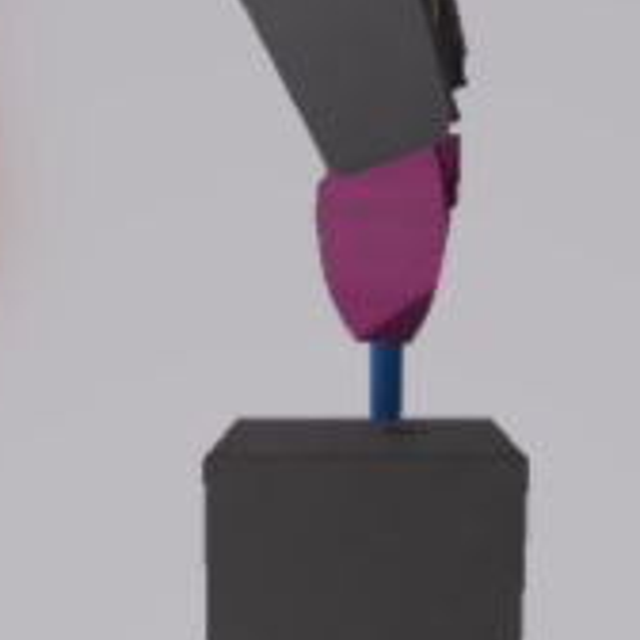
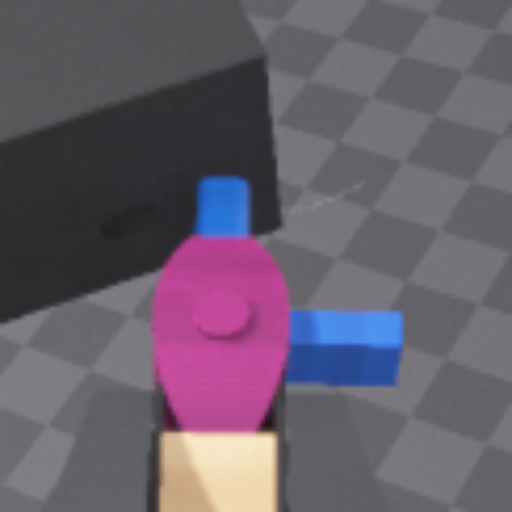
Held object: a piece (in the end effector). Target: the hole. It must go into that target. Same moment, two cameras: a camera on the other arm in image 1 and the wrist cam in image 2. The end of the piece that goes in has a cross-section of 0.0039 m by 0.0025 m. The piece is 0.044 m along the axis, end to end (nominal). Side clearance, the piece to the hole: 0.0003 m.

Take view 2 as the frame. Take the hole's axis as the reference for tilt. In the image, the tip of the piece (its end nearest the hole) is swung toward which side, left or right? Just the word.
right

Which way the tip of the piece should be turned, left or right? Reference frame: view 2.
It should be turned to the left.

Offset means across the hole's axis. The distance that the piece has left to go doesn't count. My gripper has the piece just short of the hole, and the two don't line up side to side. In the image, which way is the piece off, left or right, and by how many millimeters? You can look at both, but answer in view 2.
Right, 7.4 mm

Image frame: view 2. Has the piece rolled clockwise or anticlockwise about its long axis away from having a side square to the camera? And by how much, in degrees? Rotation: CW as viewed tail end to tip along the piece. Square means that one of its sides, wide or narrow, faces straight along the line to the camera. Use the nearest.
Can't tell exactly from this view: somewhere between 22° clockwise and 9° anticlockwise. A closer look or another angle would help.

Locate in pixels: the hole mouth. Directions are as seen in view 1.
[406, 430]

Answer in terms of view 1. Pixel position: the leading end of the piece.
[386, 411]

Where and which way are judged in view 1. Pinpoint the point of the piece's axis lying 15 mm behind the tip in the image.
[387, 209]

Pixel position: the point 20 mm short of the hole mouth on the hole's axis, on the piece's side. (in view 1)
[411, 127]

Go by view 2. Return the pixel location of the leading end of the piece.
[223, 187]

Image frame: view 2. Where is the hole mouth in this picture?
[130, 222]

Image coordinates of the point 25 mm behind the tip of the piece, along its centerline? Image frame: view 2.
[217, 474]

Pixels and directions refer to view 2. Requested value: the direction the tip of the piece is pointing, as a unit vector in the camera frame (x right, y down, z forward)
[0.02, -0.84, 0.55]

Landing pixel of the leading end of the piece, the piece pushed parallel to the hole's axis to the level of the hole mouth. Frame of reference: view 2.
[219, 180]

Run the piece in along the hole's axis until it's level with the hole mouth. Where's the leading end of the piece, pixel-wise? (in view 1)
[386, 421]
